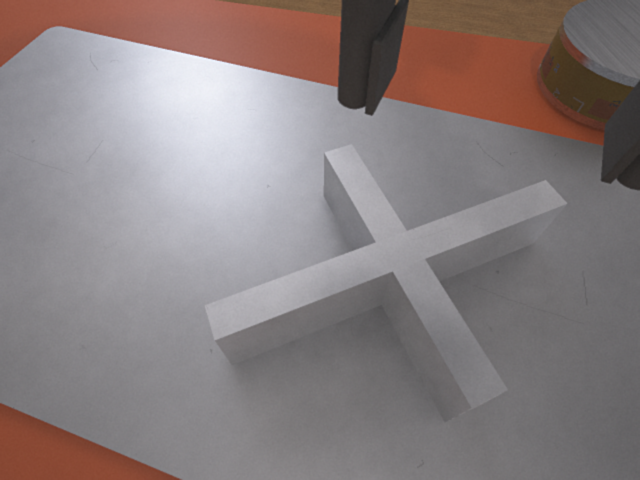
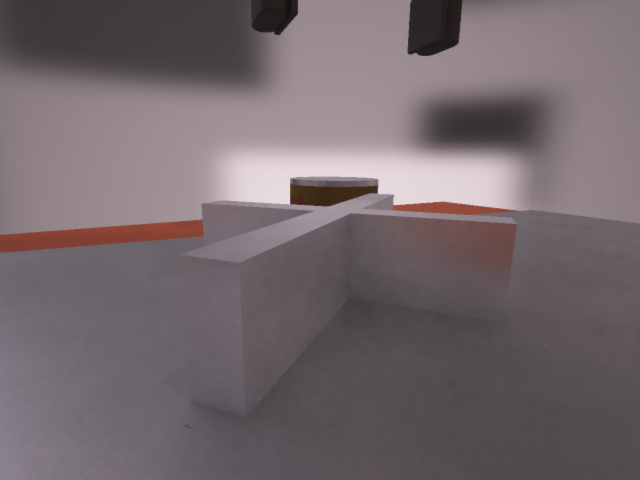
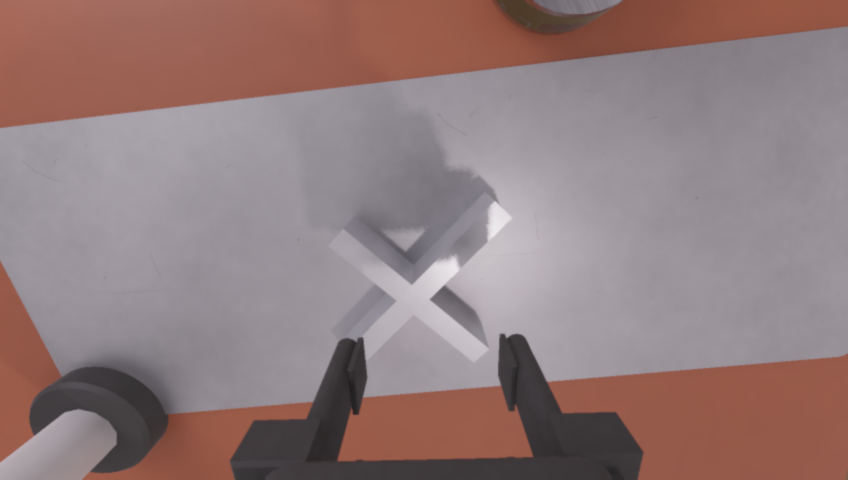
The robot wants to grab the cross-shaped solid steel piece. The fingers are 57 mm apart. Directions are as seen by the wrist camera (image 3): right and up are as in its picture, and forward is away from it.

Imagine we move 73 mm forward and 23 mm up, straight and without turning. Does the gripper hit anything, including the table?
Yes.

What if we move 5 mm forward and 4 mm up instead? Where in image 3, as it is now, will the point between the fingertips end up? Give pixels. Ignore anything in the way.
[431, 342]

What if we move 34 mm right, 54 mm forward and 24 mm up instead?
[486, 284]

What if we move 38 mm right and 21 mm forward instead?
[508, 341]

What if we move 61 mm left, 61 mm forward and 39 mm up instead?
[330, 258]
